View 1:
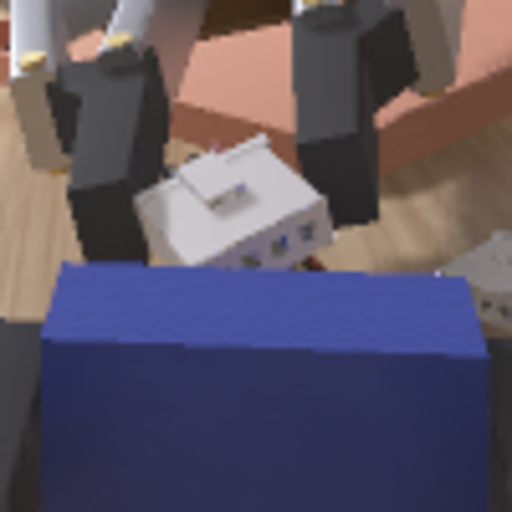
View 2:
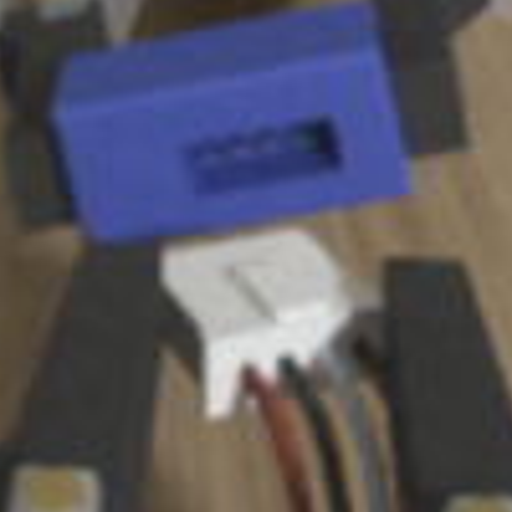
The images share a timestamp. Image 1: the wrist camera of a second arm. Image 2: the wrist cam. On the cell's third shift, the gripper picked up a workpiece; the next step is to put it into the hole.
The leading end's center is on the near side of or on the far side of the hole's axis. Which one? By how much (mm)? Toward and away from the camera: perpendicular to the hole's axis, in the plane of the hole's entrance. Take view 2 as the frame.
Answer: 0.7 mm to the far side

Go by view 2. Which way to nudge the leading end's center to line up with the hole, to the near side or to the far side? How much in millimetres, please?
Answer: 0.7 mm to the near side

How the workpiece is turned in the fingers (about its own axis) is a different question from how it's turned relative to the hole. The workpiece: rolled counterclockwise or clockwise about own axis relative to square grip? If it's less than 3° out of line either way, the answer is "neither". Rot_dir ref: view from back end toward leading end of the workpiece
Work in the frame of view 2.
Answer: neither

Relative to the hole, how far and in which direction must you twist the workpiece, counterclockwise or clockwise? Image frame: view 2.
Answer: Twist it 15° counterclockwise.

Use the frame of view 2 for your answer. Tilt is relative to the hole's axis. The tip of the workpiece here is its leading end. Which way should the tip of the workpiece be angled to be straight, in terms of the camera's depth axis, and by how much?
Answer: Toward the camera, 8°

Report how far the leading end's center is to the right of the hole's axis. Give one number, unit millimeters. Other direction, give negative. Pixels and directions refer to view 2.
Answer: -4.3

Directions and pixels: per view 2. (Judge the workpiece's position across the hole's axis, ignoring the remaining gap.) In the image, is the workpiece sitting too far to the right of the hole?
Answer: No

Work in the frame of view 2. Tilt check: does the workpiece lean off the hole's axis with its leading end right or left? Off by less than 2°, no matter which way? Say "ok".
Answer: Left
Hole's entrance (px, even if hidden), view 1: [226, 361]
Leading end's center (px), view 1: [265, 255]
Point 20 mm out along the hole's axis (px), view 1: [230, 268]
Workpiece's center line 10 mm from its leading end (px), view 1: [230, 219]
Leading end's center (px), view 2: [224, 271]
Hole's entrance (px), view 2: [261, 157]
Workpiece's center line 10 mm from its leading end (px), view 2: [263, 314]
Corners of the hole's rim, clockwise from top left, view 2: [177, 145], [332, 115], [345, 169], [190, 199]
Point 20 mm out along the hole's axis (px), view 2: [261, 252]
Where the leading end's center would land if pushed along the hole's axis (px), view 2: [227, 161]
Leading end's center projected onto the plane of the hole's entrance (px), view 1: [266, 359]
